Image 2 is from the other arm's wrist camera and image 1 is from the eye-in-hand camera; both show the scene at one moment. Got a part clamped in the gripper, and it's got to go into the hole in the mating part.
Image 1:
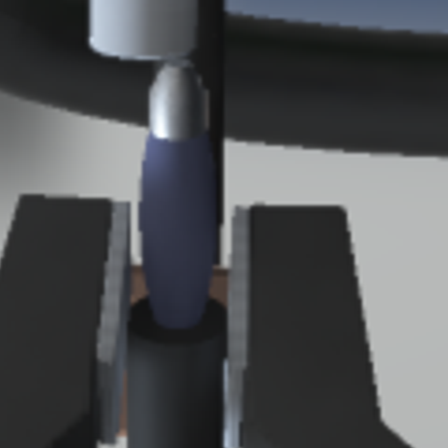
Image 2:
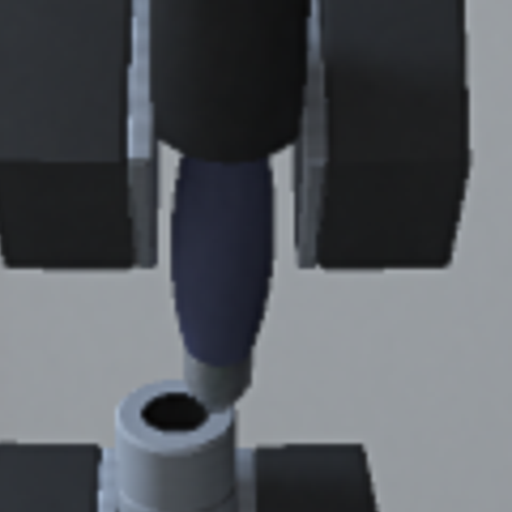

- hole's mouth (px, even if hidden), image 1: (143, 47)
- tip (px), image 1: (178, 62)
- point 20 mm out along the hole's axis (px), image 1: (138, 246)
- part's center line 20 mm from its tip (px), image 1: (178, 246)
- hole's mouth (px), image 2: (175, 412)
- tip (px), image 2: (217, 403)
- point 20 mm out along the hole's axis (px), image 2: (172, 200)
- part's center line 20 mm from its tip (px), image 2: (223, 210)
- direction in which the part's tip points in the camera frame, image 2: [-0.02, 0.88, 0.48]
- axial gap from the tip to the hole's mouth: 1.5 mm
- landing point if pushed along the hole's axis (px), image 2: (217, 418)
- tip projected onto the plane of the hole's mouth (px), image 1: (178, 47)

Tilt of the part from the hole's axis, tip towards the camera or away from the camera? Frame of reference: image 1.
towards

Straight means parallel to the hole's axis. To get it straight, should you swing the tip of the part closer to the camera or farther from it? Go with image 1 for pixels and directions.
farther

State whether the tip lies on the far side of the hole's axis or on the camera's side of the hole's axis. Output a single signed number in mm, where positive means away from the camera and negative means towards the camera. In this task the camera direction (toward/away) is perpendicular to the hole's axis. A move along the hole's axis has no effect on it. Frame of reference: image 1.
0.6

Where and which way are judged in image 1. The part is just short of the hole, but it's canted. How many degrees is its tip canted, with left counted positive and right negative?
+2°

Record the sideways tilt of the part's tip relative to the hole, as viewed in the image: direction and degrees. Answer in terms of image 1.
Left, 2°

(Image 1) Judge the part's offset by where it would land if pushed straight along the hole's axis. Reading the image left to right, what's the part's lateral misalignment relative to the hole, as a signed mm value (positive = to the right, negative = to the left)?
+3.3 mm

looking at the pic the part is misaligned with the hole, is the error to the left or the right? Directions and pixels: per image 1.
to the right

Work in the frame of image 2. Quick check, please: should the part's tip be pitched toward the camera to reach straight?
Yes

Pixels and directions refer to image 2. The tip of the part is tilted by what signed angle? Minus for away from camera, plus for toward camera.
-8°
